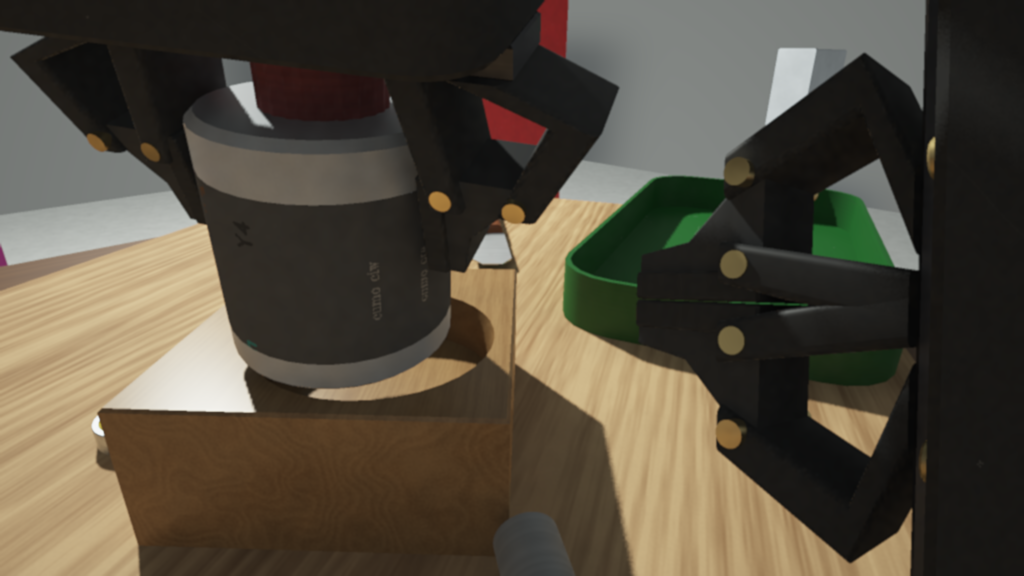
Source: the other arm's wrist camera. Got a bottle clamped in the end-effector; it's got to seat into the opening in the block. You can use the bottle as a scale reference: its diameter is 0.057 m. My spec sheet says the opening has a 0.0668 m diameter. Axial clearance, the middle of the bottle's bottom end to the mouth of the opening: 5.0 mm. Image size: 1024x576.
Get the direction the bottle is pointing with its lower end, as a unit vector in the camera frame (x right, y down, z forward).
[-0.07, 0.85, 0.52]
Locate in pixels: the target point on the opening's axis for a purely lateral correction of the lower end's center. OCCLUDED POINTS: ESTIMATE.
(377, 319)
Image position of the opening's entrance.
(378, 334)
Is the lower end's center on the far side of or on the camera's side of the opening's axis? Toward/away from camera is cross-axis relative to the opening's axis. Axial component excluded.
Camera's side
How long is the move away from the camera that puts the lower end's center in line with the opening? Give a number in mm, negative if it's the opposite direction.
1.7
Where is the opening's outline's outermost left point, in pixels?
(253, 348)
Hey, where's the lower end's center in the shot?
(347, 324)
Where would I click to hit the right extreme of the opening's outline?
(491, 322)
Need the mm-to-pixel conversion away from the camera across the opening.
1.6
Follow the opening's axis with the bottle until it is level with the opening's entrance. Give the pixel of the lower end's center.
(348, 340)
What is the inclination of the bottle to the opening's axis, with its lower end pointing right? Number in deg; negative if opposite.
-1
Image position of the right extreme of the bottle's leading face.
(441, 315)
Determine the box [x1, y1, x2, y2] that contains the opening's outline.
[252, 290, 494, 400]
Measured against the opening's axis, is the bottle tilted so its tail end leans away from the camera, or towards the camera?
Towards
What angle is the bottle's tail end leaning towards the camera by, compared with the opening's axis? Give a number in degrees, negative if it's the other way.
9
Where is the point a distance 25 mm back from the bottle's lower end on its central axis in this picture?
(339, 244)
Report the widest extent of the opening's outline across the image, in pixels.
243
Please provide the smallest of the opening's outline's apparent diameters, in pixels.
107
